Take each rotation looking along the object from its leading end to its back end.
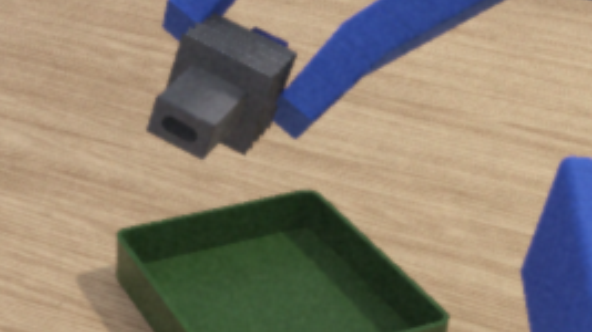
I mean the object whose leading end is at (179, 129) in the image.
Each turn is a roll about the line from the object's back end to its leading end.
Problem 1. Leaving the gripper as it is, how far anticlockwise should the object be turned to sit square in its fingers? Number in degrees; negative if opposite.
-16
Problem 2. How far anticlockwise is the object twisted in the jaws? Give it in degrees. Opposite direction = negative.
16
